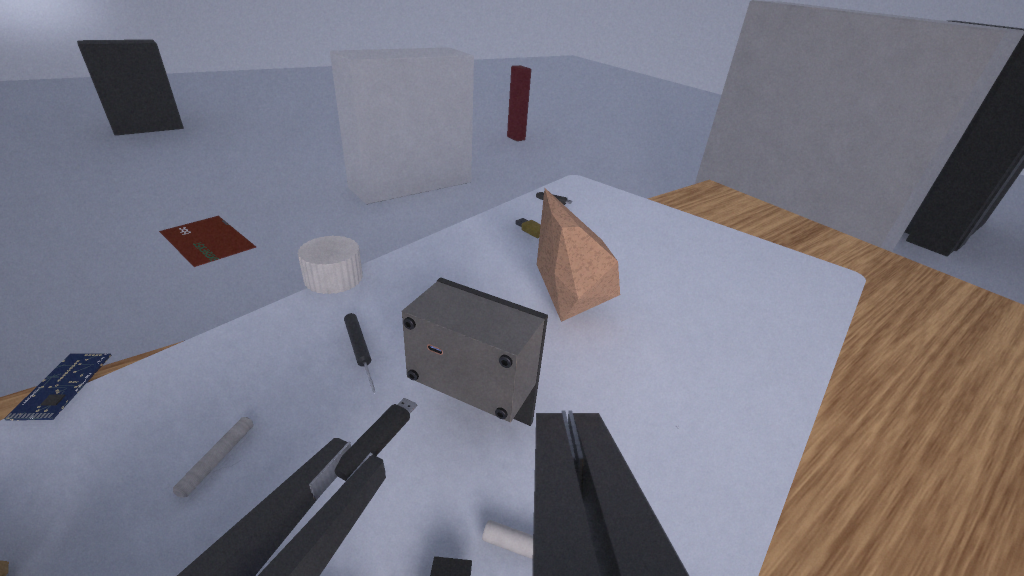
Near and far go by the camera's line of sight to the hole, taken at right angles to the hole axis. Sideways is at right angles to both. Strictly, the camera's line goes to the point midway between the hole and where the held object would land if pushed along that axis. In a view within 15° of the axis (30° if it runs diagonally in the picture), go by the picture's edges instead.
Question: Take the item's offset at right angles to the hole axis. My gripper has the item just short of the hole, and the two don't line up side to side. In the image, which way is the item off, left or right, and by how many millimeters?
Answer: Right, 9.2 mm
